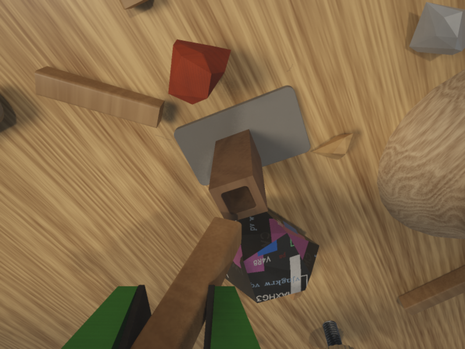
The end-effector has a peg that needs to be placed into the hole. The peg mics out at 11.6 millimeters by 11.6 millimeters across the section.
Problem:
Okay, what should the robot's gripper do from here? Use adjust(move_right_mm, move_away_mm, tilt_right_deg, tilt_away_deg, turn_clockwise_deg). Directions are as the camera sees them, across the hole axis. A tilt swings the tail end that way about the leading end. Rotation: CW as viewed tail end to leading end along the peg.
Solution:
adjust(4.3, -6.9, 19, 1, -22)
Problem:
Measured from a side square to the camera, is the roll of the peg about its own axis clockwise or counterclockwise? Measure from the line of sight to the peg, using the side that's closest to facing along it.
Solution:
Counterclockwise
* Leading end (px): [227, 230]
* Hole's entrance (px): [238, 200]
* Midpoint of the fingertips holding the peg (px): [179, 301]
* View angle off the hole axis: 37.0°
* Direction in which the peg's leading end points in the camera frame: [0.34, -0.49, 0.81]
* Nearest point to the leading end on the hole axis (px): [238, 217]
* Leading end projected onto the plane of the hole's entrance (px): [228, 213]
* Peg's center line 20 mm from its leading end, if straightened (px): [225, 271]
